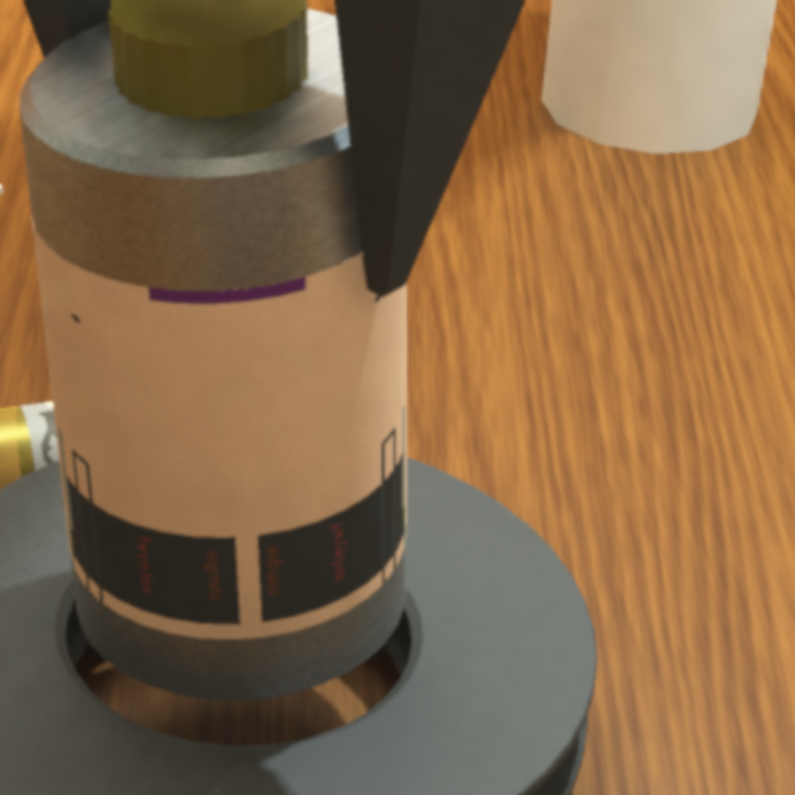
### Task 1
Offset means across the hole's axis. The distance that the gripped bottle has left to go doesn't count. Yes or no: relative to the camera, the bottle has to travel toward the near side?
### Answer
No

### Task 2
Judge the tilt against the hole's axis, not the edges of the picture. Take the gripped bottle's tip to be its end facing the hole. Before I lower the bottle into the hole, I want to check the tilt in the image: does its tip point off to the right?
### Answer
Yes

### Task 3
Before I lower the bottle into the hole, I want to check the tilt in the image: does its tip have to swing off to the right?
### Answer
No
